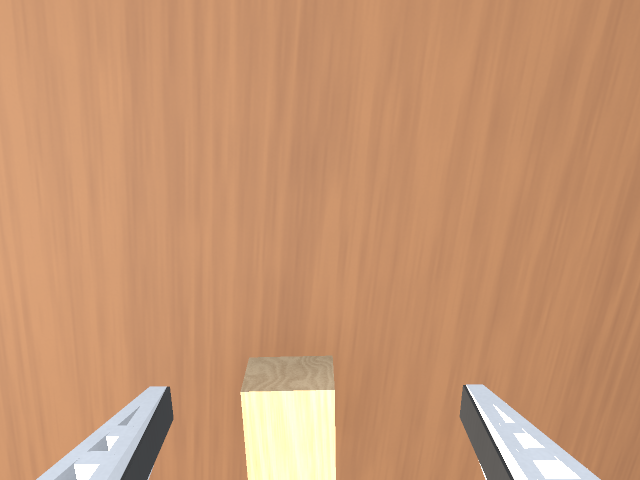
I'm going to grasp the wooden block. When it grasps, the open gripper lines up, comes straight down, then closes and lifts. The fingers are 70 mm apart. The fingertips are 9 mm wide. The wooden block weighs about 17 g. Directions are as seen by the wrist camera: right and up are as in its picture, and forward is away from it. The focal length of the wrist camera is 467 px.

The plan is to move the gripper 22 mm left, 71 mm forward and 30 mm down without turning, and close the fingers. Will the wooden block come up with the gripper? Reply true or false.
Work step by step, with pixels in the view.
Open fingertips: [174, 415] and [352, 414]
Their height above the table: 6 mm
Way in: clear.
The fingers overlap it by 16 mm from their tips.
Width at the pads: 32 mm
Once gripped, the pads press on it head-on.
Weight: about 17 g
Center of mass: [291, 417], 3 mm horizontally from the middle of where it's gripped
The pads can hold that.
Answer: true

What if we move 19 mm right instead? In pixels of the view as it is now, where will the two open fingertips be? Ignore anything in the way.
[251, 402] and [540, 400]

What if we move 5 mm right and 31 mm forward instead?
[220, 367] and [446, 365]
